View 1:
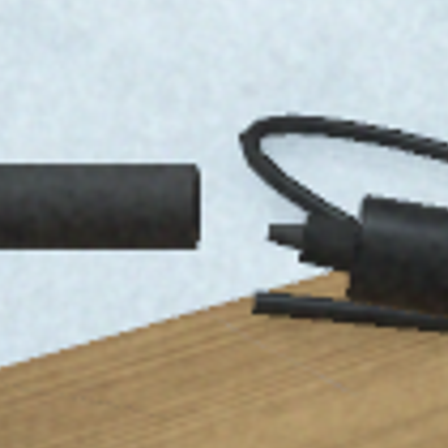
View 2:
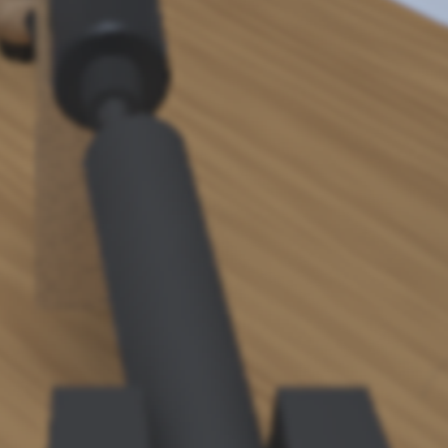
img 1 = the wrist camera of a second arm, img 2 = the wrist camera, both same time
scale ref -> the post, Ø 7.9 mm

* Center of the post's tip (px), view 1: (268, 232)
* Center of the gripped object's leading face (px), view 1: (197, 207)
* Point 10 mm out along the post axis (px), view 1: (201, 221)
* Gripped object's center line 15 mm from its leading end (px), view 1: (94, 207)
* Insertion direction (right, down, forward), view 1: [0.99, 0.17, 0.00]
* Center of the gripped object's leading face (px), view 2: (134, 156)
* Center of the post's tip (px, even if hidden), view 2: (116, 135)
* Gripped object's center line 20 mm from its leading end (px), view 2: (161, 274)
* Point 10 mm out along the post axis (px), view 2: (120, 179)
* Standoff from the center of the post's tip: 1.06 cm
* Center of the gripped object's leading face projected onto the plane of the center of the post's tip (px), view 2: (129, 110)
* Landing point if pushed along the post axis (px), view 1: (269, 219)
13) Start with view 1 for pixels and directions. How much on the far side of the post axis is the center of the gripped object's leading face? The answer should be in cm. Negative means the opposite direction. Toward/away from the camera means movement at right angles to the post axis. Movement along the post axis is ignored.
-0.32
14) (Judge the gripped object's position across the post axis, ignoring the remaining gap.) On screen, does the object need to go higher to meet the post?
No
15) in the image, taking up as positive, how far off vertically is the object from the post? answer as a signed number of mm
+1.9 mm
